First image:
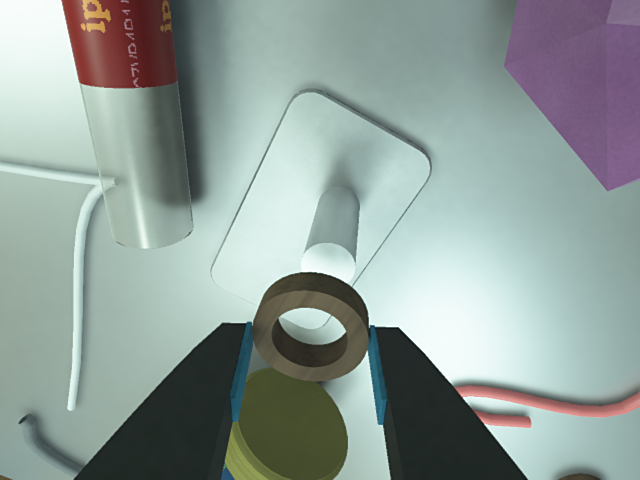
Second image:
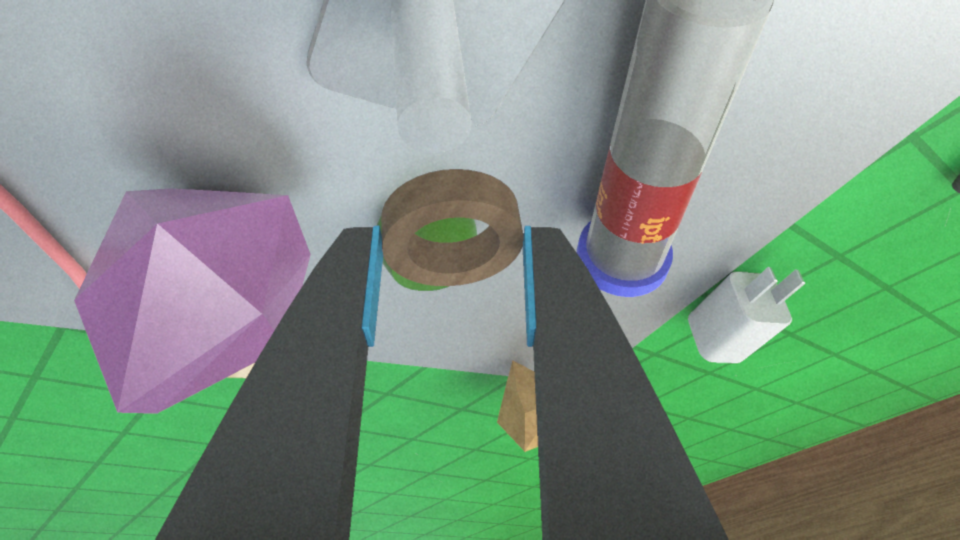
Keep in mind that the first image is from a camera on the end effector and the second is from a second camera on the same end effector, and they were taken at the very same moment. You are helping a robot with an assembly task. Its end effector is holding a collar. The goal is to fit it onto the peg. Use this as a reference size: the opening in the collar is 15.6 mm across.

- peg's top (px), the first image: (328, 266)

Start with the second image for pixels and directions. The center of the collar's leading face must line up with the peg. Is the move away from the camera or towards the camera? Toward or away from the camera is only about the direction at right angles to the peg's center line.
towards

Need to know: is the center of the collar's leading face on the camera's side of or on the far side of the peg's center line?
far side
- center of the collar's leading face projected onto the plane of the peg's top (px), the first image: (324, 264)

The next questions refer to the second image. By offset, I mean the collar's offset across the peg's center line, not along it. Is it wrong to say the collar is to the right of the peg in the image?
No

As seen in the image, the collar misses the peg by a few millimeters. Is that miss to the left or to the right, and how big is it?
To the right, 1.0 mm
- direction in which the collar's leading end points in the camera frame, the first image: [0.11, -0.48, 0.87]
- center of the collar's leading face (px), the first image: (313, 317)
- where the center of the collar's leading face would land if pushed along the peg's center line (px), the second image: (440, 128)
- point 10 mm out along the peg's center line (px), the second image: (438, 164)
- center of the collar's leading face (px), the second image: (450, 215)
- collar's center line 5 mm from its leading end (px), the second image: (452, 238)
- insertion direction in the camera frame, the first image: [0.11, -0.48, 0.87]
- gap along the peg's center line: 21.7 mm
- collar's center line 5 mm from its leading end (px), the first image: (310, 332)

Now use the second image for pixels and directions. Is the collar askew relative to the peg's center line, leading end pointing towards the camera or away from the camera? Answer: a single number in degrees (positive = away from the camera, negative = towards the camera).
0
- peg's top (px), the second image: (434, 126)
